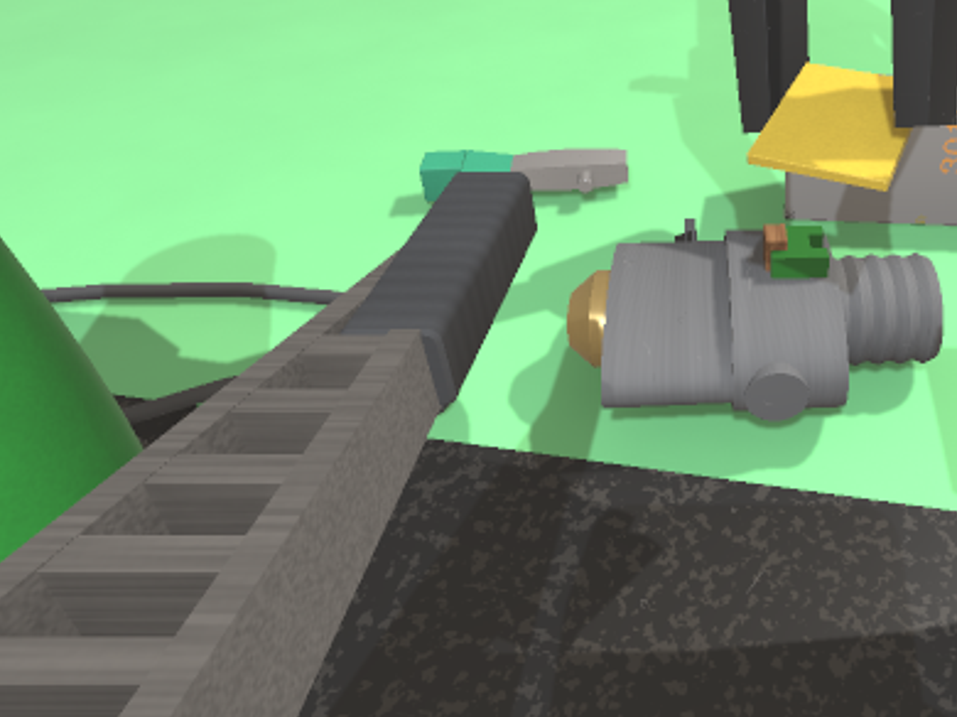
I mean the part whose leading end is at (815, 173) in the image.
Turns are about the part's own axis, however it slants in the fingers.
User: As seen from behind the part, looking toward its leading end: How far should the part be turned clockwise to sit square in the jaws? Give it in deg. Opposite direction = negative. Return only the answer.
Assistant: 16
